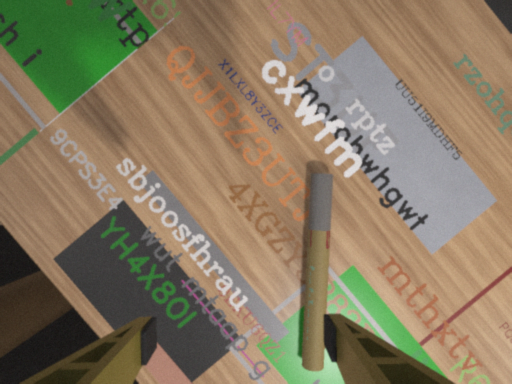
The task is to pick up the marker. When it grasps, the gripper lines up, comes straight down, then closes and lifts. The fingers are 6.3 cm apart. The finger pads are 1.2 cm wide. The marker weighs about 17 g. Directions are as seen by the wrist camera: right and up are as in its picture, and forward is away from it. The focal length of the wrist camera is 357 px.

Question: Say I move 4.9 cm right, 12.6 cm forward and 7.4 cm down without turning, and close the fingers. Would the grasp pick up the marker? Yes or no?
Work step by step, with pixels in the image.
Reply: Open fingertips: (272, 366) and (358, 364)
Their height above the table: 0.8 cm
Way in: clear.
The fingers overlap it by 0.8 cm from their tips.
Width at the pads: 1.5 cm
Once gripped, the pads press on it about 5° from head-on.
Weight: about 17 g
Center of mass: (317, 270), 6.8 cm horizontally from the middle of where it's gripped
The pads can hold that.
Answer: Yes
